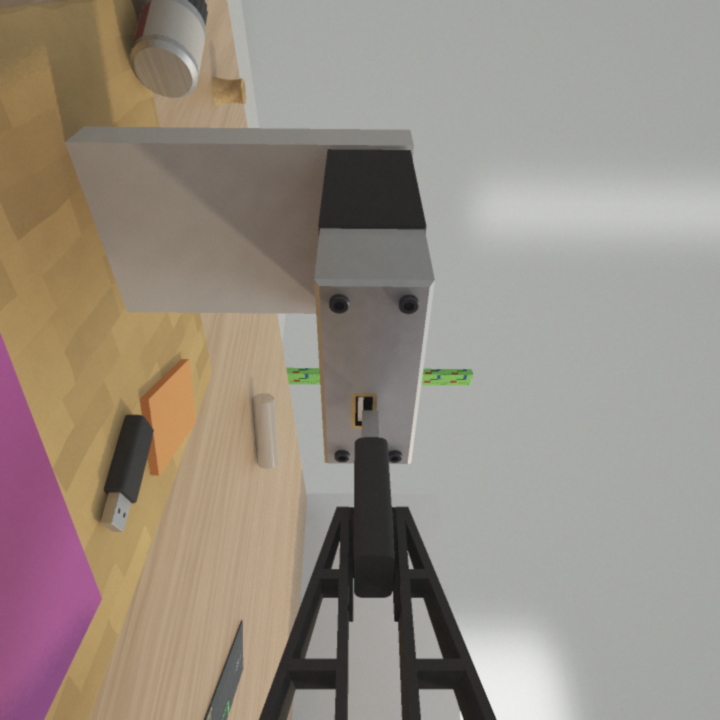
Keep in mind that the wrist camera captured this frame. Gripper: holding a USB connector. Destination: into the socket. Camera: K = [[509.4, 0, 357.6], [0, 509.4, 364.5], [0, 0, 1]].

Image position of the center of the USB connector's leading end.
x=369, y=425
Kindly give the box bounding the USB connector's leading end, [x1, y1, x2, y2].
[361, 409, 378, 441]
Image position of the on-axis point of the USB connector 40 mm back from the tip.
x=373, y=557
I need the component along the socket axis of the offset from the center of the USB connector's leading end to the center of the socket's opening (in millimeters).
2.7 mm
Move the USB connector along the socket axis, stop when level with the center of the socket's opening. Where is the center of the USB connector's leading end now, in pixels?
x=369, y=418
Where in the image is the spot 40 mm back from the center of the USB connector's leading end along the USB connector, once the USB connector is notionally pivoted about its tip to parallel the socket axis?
x=372, y=566
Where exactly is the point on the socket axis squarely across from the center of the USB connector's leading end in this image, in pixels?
x=363, y=418
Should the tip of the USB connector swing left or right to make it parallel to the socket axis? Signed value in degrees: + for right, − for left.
0
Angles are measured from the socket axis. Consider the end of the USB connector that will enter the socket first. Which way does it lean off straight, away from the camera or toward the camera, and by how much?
Away from the camera, 5°
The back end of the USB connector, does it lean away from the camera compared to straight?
No
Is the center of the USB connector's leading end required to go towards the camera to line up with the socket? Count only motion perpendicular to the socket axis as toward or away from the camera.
yes
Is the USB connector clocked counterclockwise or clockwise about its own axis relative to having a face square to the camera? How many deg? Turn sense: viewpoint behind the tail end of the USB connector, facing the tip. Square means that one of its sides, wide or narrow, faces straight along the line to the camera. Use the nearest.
clockwise, 2°
